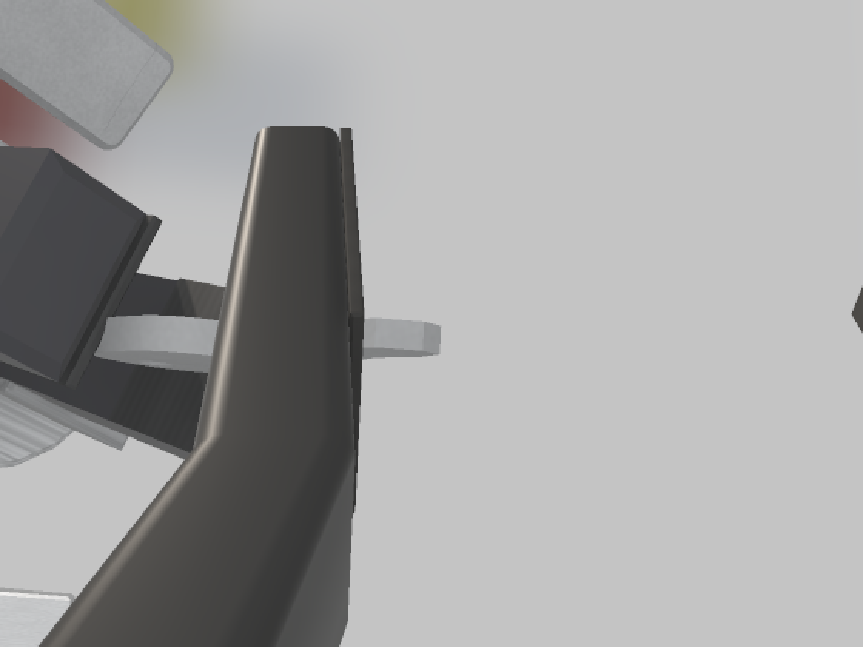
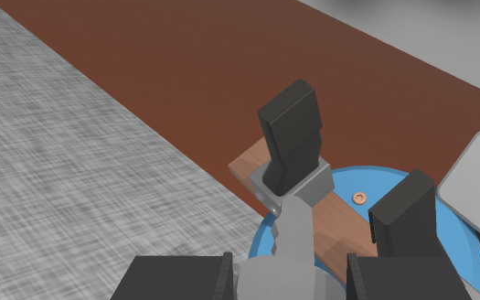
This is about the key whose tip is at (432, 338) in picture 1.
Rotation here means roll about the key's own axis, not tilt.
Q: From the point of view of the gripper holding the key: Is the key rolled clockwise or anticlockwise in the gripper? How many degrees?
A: 17° clockwise

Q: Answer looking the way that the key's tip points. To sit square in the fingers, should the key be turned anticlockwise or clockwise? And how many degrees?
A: 17° anticlockwise

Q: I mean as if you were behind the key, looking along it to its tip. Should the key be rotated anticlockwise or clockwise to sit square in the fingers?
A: anticlockwise

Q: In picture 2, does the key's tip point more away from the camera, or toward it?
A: away
